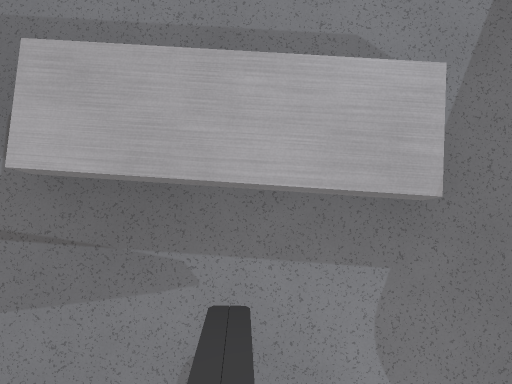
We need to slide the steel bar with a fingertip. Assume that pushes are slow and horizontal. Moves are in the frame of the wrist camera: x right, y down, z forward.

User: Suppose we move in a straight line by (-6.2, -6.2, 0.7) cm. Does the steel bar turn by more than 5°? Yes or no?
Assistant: Yes

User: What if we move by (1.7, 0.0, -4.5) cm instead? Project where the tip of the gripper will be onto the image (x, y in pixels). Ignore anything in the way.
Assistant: (292, 364)

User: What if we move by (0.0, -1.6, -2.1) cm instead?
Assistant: (225, 273)

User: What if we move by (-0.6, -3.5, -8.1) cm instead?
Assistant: (151, 221)

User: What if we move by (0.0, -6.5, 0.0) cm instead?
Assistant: (230, 112)

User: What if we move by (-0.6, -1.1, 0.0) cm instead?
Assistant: (211, 277)
